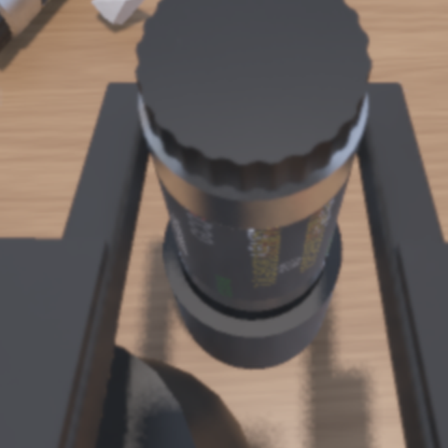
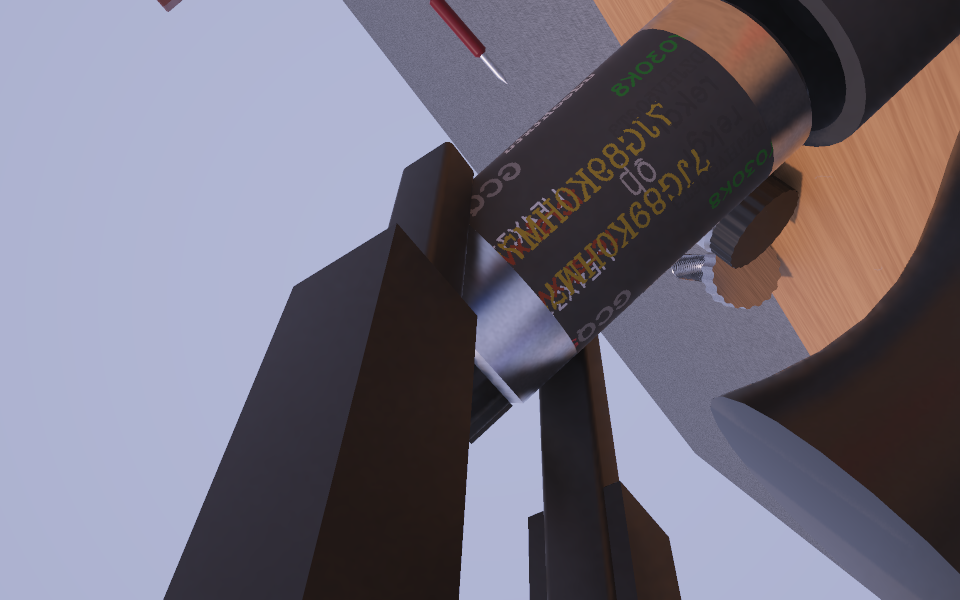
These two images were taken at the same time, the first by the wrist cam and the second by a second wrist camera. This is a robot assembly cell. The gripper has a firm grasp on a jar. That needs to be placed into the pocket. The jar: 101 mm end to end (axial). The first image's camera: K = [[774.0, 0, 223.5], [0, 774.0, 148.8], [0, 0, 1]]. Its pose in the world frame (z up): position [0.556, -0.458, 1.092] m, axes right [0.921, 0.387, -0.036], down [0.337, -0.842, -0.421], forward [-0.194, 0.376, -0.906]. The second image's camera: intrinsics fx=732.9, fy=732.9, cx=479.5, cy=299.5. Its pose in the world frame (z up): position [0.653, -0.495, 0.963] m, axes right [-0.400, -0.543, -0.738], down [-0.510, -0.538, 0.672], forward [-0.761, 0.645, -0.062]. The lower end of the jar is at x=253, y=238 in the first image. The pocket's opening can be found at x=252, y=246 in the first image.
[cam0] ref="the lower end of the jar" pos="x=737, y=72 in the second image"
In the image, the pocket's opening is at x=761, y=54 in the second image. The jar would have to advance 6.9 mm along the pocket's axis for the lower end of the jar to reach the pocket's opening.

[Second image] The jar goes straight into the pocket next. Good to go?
Yes. It's lined up and straight, so push it straight in.
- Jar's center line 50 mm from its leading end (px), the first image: x=253, y=170
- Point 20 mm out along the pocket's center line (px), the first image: x=252, y=224
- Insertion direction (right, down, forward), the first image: [0.04, 0.42, 0.91]
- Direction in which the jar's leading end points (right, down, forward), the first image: [0.04, 0.42, 0.91]
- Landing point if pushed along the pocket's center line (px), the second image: x=759, y=52
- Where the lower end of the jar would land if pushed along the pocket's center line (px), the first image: x=253, y=245
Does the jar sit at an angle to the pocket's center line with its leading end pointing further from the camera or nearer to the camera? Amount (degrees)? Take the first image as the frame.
0°
